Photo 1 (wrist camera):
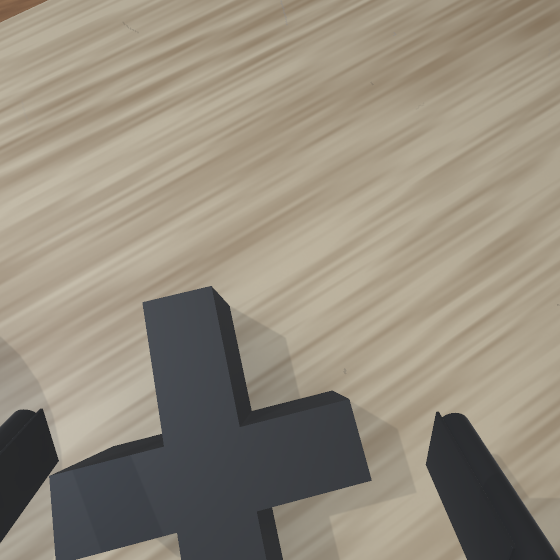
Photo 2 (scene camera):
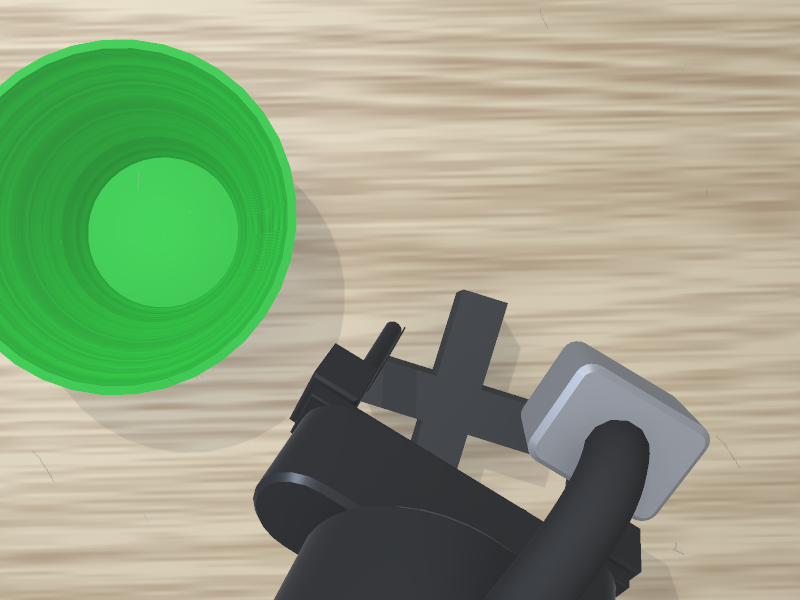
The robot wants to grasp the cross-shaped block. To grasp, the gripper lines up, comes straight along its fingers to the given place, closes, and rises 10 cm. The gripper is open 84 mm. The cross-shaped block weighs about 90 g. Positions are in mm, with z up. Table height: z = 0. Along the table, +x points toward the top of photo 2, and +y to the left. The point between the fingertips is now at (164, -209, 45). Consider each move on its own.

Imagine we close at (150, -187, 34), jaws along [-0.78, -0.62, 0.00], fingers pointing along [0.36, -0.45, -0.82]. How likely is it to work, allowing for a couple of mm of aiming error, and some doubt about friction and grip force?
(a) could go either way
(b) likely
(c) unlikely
c

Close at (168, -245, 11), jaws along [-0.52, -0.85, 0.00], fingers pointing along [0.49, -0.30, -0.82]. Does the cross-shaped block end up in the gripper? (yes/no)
no

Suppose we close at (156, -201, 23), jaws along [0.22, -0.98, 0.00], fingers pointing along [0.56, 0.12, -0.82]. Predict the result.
It's held firmly, and lifts cleanly.

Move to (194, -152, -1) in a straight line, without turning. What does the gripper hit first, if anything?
The cross-shaped block

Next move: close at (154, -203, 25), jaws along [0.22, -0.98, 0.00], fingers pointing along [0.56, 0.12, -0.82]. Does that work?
Yes

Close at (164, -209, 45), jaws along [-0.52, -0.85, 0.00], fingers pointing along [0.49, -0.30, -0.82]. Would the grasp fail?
Yes
